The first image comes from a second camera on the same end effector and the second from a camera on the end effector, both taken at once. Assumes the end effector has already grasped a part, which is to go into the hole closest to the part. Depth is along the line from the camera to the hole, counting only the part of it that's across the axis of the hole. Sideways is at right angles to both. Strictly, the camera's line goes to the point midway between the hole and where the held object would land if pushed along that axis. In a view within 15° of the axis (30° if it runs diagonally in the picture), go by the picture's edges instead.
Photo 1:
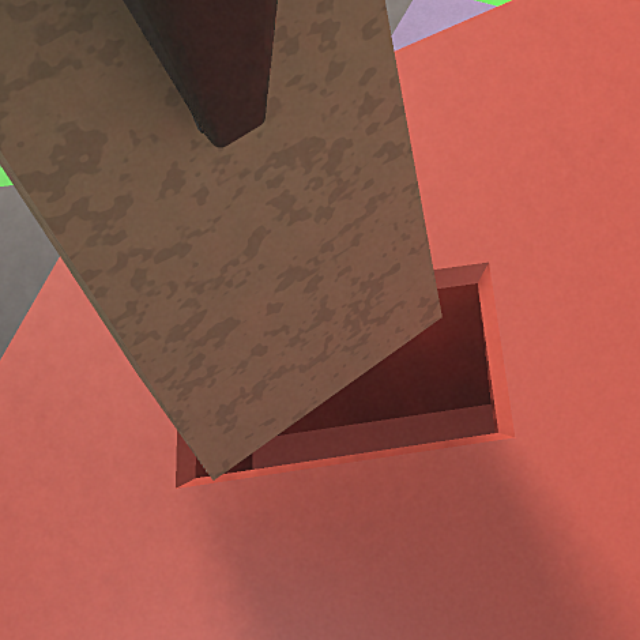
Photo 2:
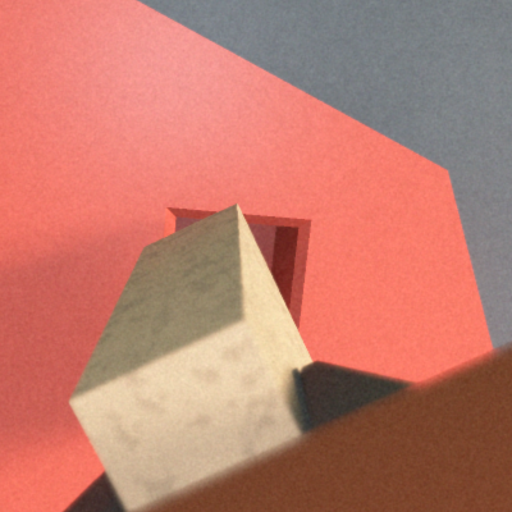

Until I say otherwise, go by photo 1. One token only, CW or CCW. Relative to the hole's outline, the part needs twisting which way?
CW
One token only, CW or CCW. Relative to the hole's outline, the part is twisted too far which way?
CCW
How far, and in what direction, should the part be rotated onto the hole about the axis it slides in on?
31 degrees clockwise
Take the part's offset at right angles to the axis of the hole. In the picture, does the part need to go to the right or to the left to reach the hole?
It needs to go to the right.
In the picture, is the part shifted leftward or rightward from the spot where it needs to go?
It's shifted leftward.
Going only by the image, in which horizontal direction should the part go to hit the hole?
Rightward
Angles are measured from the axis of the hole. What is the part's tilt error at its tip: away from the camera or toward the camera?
The tip is off by 3° away from the camera.
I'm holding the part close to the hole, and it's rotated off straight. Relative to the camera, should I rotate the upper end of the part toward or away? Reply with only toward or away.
away
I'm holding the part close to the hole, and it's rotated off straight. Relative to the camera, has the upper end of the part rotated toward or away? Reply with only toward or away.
toward
